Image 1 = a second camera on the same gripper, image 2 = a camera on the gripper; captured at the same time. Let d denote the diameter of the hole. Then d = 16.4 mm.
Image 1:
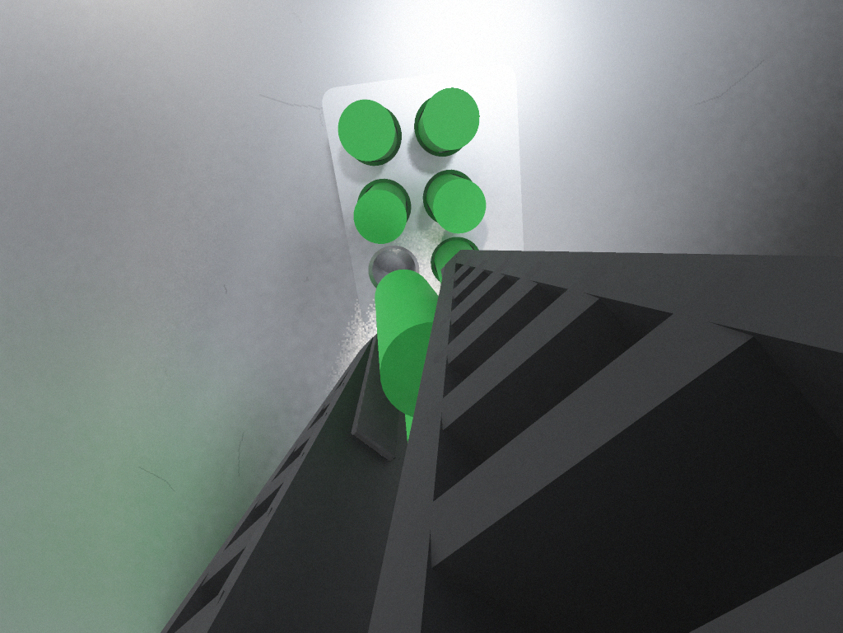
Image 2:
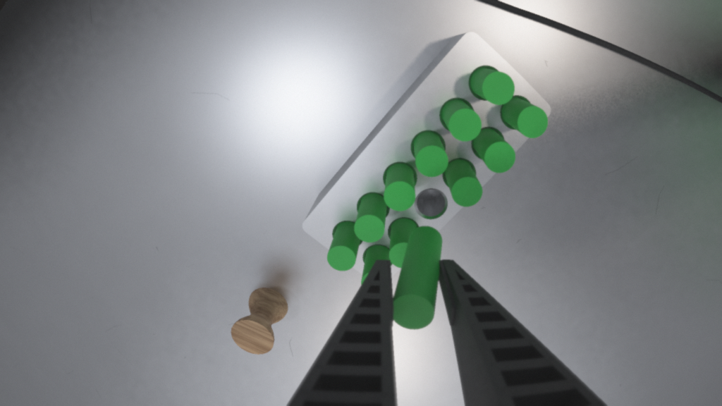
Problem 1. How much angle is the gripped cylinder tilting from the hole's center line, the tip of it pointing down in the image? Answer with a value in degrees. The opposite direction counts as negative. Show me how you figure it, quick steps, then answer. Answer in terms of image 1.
Tip at [403, 297]
30 mm back along its center line: [415, 328]
If it were straight, that would be at [403, 342]
The difference has a component of 14.1 px up in the image
At about 4.52 px/mm, that's 14.1 / 4.52 = 3.1 mm
Its rear end leans asin(3.1 / 30) = 6° that way, so its tip points down in the image
So: +6

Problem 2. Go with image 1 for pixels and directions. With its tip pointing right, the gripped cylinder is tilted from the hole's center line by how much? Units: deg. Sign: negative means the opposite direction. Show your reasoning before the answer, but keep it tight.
Tip at [403, 297]
30 mm back along its center line: [415, 328]
If it were straight, that would be at [403, 342]
The difference has a component of 11.7 px right
At about 4.9 px/mm, that's 11.7 / 4.9 = 2.4 mm
Its rear end leans asin(2.4 / 30) = 5° that way, so its tip points left
So: -5

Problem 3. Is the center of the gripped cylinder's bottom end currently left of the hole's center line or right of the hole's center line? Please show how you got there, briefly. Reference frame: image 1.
Tip at [403, 297], hole at [393, 270]
Gap along the axis ≈ 45.6 mm
Pushed straight in, it lands at [403, 260]
Its miss has a component of 9.7 px right
Scale that way ≈ 2.7 px/mm
Offset = 9.7 / 2.7 = 3.6 mm
So: right

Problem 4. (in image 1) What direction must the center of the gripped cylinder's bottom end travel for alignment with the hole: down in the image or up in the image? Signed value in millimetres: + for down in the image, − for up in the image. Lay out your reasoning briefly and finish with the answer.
Tip at [403, 297], hole at [393, 270]
Gap along the axis ≈ 45.6 mm
Pushed straight in, it lands at [403, 260]
Its miss has a component of 10.7 px up in the image
Scale that way ≈ 2.64 px/mm
Offset = 10.7 / 2.64 = 4.1 mm
So: +4.1
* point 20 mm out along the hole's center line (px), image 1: [392, 285]
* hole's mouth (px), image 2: [431, 204]
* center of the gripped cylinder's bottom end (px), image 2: [425, 240]
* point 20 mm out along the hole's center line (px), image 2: [433, 218]
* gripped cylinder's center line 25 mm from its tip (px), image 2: [420, 269]
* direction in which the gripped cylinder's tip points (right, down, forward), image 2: [0.23, -0.38, 0.90]
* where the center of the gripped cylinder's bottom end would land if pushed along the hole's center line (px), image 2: [421, 204]
